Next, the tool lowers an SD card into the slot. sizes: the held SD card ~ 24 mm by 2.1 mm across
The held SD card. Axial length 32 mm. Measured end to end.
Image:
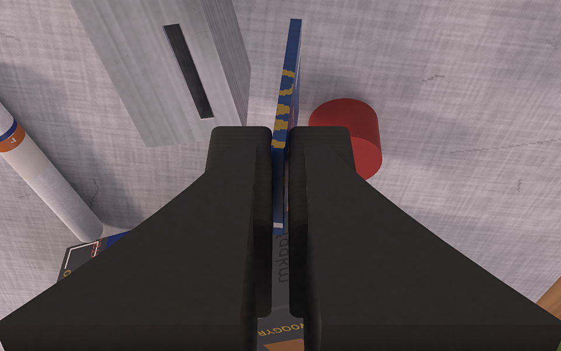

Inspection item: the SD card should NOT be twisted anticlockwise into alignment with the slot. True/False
False
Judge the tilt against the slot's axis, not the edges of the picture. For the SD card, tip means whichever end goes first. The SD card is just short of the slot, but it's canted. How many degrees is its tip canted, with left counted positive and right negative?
-5°
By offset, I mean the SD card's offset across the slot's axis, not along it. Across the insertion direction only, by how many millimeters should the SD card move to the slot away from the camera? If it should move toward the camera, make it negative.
+5.3 mm
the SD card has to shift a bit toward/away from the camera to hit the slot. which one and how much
away, 5.3 mm
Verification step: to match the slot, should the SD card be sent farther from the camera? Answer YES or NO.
YES
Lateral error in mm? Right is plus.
20.8 mm
